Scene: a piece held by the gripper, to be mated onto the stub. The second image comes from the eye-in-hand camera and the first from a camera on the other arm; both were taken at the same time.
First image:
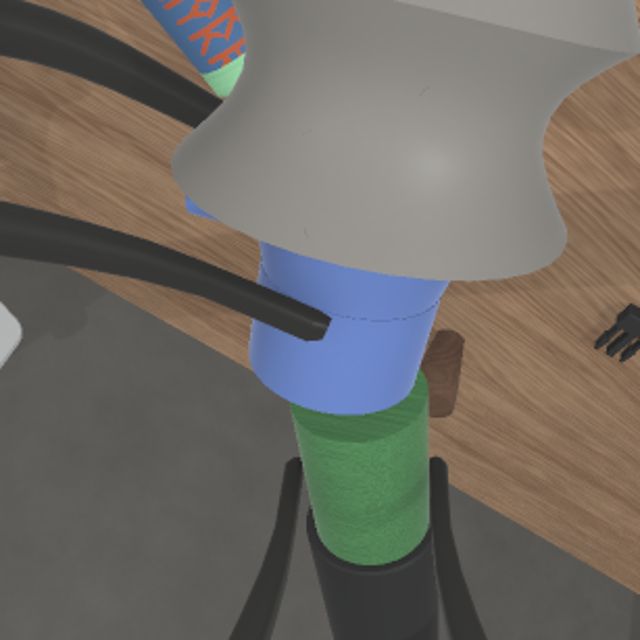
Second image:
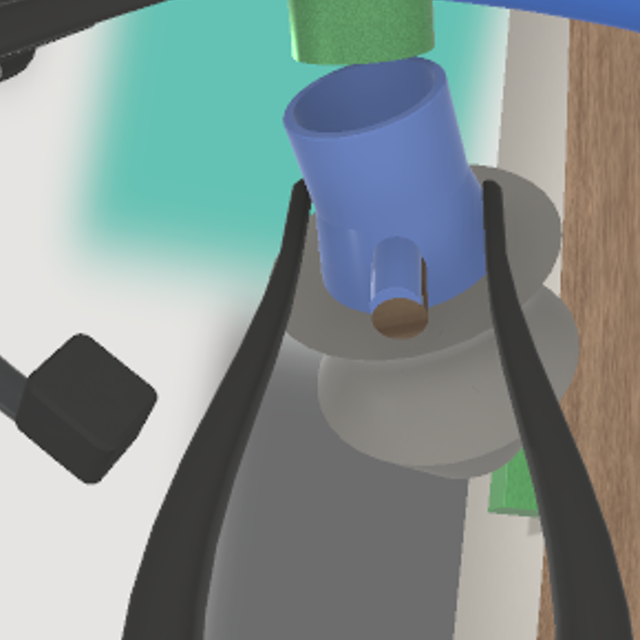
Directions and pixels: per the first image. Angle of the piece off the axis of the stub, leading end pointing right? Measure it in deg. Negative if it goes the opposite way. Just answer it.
-16

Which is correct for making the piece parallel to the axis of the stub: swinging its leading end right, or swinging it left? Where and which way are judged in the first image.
right

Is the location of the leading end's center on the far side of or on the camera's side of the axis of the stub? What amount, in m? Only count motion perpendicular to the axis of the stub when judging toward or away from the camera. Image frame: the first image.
0.0013 m to the far side

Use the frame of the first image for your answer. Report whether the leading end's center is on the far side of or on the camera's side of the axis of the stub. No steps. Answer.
far side

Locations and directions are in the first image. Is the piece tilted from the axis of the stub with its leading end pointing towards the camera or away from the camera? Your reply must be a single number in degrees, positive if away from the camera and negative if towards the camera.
-4

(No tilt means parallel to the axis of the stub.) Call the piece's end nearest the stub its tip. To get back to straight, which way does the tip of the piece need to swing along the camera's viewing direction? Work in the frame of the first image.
Away from the camera
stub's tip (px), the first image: (358, 391)
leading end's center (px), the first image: (332, 360)
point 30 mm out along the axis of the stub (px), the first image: (343, 247)
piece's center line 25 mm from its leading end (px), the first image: (362, 229)
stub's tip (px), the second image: (363, 50)
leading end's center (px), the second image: (363, 93)
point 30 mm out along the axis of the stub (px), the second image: (376, 212)
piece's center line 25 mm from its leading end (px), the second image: (399, 211)
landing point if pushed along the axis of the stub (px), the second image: (360, 54)
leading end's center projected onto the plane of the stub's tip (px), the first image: (336, 388)

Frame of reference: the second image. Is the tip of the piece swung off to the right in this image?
No.

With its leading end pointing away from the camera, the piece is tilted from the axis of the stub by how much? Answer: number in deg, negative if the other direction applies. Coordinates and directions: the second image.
-12

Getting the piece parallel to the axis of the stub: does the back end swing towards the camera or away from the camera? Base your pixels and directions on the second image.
towards
